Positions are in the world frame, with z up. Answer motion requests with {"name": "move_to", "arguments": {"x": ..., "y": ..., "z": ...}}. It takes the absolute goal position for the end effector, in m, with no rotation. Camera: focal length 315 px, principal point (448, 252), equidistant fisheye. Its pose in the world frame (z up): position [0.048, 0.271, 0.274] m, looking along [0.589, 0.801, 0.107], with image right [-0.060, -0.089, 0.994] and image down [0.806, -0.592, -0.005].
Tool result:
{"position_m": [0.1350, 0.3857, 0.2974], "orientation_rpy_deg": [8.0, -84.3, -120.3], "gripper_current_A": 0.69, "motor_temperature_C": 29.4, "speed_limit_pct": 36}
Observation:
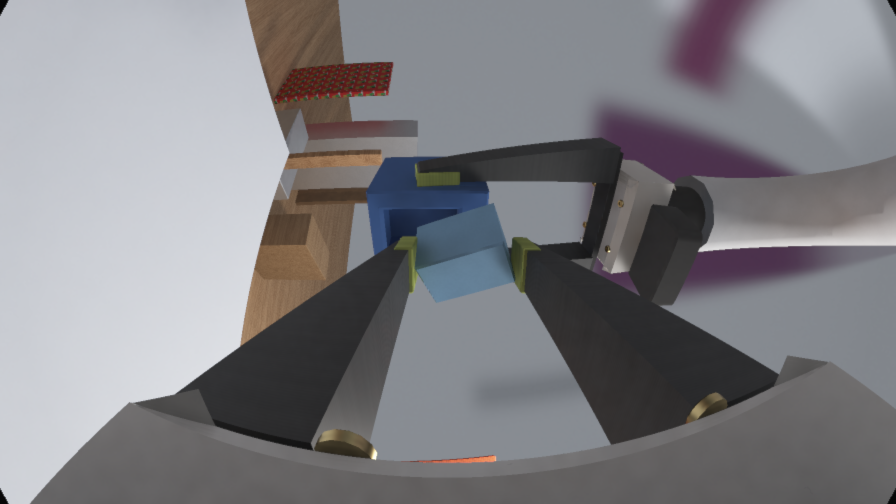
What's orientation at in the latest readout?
[8.0, -84.3, -120.3]
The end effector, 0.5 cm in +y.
{"name": "move_to", "arguments": {"x": 0.1350, "y": 0.3907, "z": 0.2974}}
